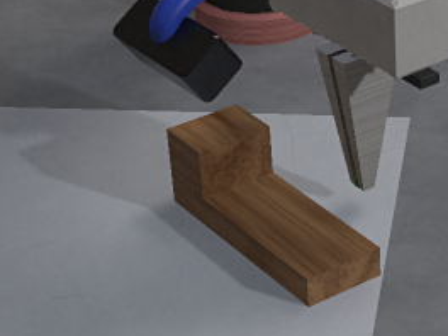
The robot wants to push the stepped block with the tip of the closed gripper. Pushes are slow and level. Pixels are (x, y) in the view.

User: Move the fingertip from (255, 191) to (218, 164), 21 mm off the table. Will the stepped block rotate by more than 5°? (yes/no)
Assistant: no
